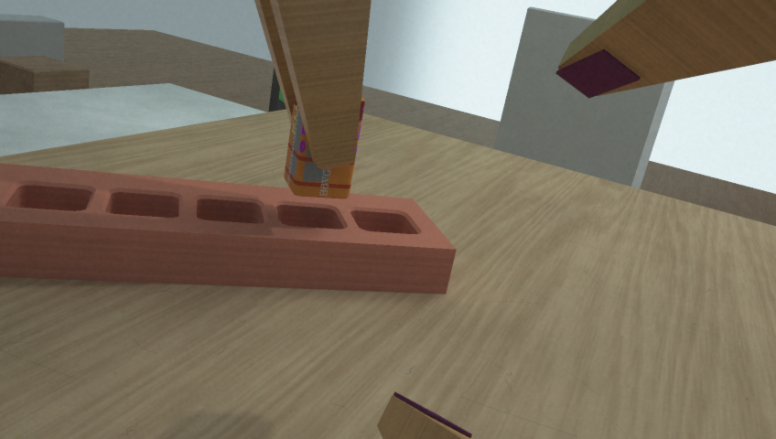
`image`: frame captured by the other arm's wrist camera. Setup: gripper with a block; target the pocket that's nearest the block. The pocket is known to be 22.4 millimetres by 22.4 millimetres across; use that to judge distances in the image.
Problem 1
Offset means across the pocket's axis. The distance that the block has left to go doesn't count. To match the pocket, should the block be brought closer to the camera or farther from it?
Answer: Farther
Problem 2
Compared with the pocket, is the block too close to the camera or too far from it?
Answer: Too close
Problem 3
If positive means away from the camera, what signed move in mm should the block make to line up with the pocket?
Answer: +5 mm
